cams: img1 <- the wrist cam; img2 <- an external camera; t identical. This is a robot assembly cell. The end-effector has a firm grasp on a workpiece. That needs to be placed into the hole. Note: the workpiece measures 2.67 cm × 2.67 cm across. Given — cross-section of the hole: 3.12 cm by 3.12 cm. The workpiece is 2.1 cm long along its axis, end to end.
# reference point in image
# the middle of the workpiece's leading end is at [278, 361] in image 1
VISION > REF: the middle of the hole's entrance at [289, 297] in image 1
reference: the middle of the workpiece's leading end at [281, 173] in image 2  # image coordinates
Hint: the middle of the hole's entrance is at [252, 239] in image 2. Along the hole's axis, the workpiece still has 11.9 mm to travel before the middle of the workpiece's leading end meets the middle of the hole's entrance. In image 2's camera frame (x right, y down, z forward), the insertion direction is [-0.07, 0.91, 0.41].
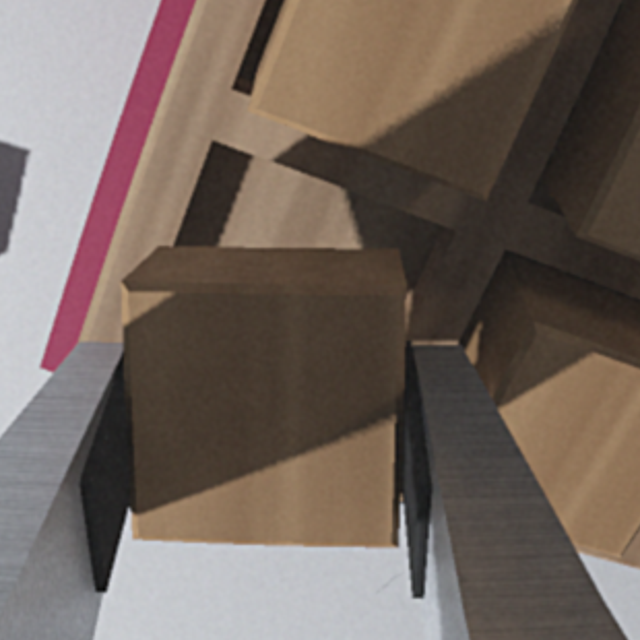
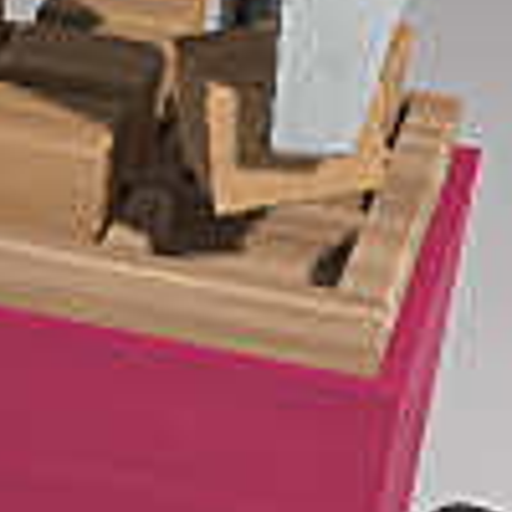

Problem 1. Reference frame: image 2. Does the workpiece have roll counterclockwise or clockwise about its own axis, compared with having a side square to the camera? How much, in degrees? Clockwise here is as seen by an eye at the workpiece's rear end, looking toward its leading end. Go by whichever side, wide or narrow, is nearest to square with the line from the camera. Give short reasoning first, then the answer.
Across its leading end, its midline runs from [203, 185] to [359, 160]
Square to the camera, that would run from [201, 179] to [361, 166]
So it's rolled about 11° counterclockwise
Answer: 11° counterclockwise
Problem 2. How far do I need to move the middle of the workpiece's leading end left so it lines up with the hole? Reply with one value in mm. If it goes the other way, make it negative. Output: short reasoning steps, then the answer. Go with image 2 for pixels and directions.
Leading end at [281, 173], hole at [252, 239]
Gap along the axis ≈ 11.9 mm
Pushed straight in, it lands at [269, 242]
Its miss has a component of 16.7 px right
Scale that way ≈ 6.3 px/mm
Offset = 16.7 / 6.3 = 2.7 mm
Answer: 2.7
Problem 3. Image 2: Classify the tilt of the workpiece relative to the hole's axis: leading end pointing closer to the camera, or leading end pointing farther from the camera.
Farther
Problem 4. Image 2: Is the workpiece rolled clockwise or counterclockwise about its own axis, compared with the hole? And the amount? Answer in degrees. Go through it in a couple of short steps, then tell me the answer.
Across its leading end, its midline runs from [203, 185] to [359, 160]
Matched to the hole, that would run from [203, 173] to [360, 172]
So it's rolled about 21° counterclockwise
Answer: 21° counterclockwise
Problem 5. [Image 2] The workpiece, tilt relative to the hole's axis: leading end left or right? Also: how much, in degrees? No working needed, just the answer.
12° right
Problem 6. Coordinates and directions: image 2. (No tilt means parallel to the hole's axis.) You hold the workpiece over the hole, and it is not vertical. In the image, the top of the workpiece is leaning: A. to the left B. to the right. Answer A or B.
A
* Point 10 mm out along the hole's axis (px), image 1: [286, 334]
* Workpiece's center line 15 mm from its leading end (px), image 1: [267, 402]
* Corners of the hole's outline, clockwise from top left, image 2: [174, 192], [361, 226], [336, 289], [140, 252]
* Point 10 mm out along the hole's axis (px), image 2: [262, 181]
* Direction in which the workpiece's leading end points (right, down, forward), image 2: [0.16, 0.89, 0.44]
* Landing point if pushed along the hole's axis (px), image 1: [282, 315]
